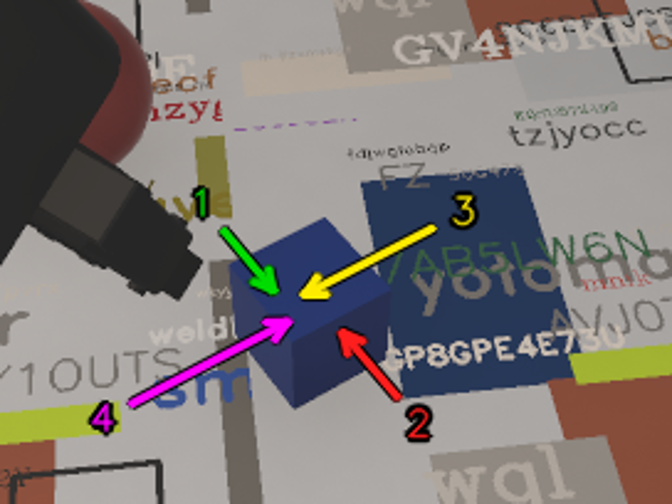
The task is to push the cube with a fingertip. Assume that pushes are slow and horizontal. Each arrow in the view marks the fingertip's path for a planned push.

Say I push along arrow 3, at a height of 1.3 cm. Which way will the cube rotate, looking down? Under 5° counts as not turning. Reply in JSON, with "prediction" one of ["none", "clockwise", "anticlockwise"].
{"prediction": "anticlockwise"}
